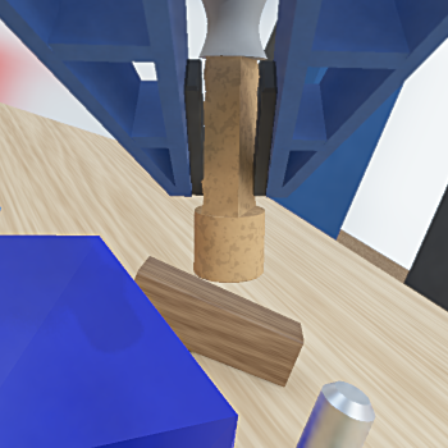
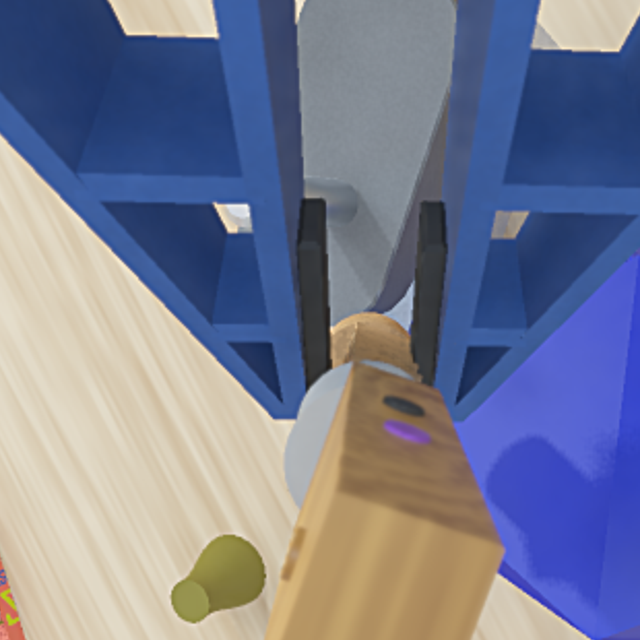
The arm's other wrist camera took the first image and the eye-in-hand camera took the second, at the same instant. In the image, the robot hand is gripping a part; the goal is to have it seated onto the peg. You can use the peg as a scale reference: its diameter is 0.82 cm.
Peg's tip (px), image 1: [352, 392]
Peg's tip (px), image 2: [241, 198]
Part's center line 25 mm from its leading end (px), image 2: [367, 399]
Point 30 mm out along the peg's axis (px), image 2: [95, 190]
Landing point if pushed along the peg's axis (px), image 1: [221, 289]
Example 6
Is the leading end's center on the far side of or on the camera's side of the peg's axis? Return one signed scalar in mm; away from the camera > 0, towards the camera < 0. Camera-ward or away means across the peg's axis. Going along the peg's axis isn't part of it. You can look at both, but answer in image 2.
-17.2
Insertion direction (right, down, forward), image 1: [-0.39, 0.92, 0.04]
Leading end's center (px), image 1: [228, 271]
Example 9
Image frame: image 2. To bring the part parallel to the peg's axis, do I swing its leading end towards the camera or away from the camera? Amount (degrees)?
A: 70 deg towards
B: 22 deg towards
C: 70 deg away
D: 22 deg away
B
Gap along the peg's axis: 3.6 mm
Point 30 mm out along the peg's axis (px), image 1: [436, 201]
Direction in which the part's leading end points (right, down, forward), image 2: [-0.05, -0.12, 0.99]
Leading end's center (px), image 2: [368, 360]
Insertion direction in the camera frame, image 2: [0.33, -0.12, 0.94]
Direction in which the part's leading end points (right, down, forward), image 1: [-0.02, 1.00, 0.08]
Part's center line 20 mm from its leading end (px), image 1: [230, 160]
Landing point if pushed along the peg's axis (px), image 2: [378, 356]
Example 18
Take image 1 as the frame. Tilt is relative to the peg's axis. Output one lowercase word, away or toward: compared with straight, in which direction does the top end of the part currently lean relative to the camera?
toward
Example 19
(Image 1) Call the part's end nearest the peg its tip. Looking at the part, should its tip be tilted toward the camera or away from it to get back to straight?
toward
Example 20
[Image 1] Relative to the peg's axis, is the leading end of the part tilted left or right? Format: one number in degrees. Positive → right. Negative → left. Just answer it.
21
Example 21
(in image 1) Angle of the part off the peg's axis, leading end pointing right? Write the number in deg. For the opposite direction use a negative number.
21
